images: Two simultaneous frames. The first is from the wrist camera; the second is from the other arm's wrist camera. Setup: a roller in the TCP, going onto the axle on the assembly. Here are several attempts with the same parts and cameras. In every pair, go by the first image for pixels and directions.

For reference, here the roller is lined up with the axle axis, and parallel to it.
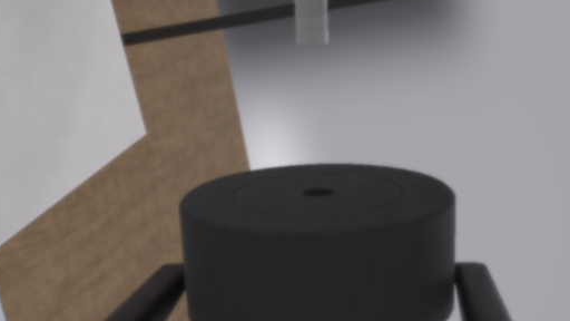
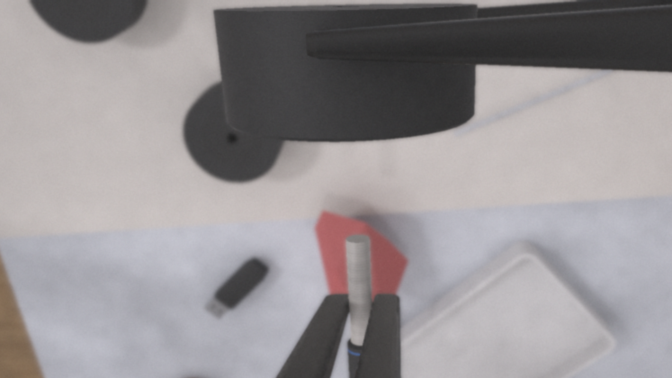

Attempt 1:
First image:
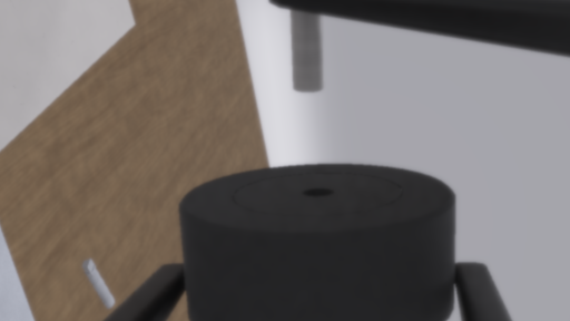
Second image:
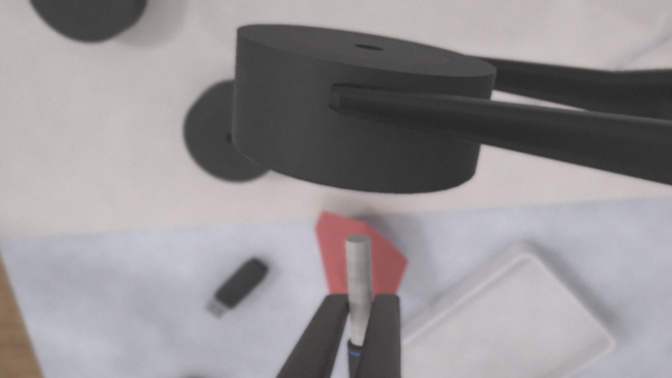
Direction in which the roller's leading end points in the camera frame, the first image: [-0.02, -0.96, -0.29]
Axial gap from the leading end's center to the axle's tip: 19.2 mm

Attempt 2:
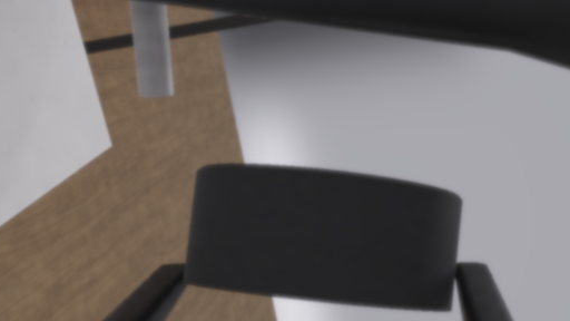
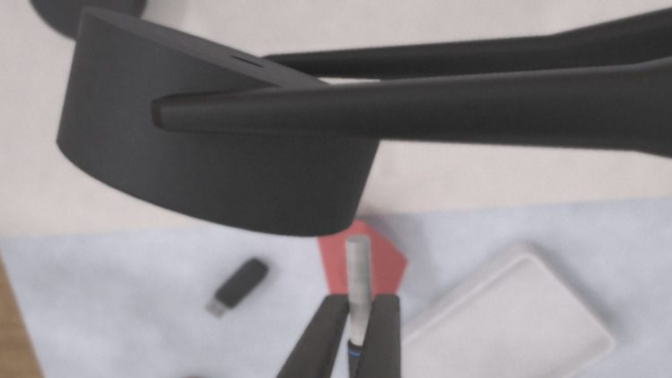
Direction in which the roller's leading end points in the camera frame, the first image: [0.11, -0.99, 0.06]
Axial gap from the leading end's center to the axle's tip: 19.9 mm

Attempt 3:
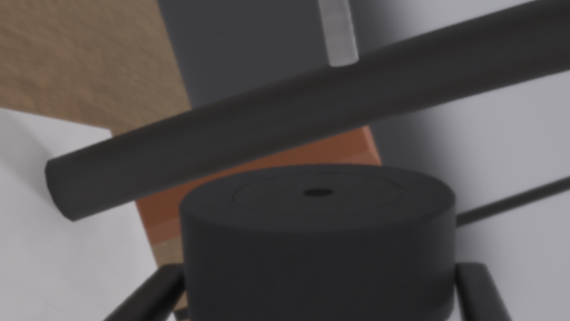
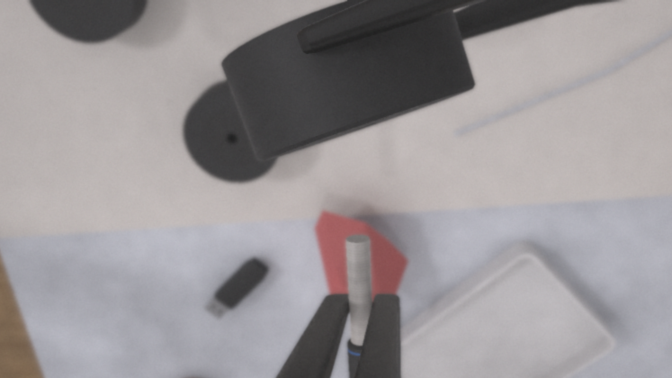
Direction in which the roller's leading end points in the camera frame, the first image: [-0.02, -0.96, -0.29]
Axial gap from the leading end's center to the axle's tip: 22.7 mm

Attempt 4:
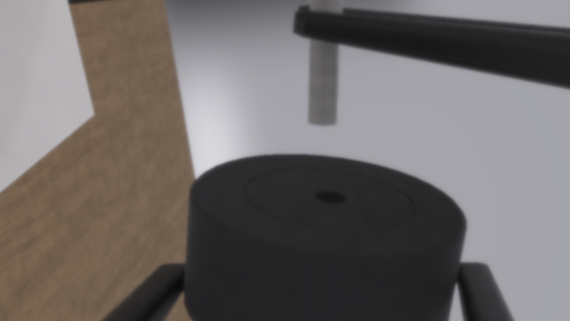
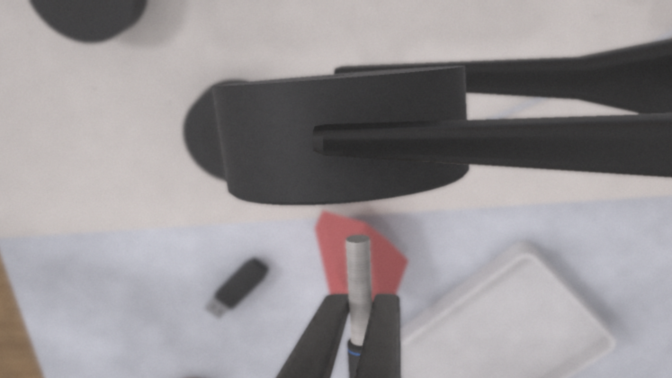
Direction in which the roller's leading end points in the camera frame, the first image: [0.13, -0.92, -0.38]
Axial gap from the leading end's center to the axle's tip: 13.6 mm

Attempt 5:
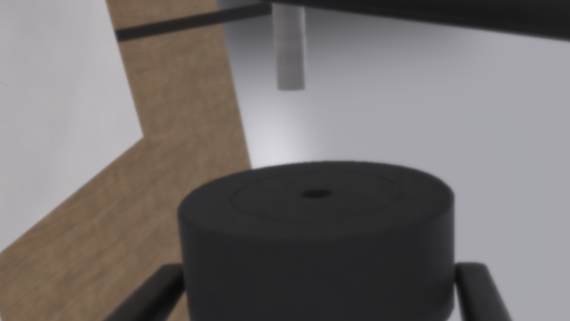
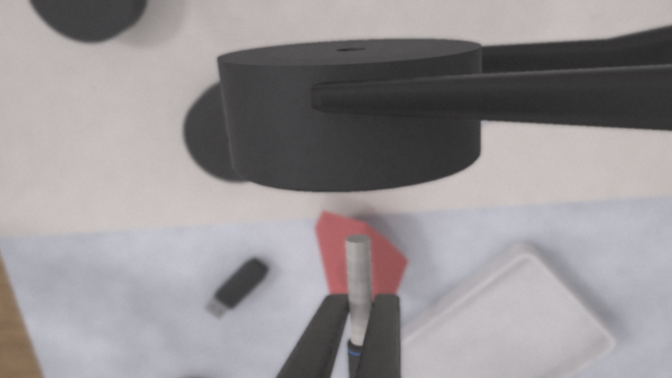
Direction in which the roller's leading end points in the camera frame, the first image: [-0.04, -0.95, -0.32]
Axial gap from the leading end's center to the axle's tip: 18.7 mm
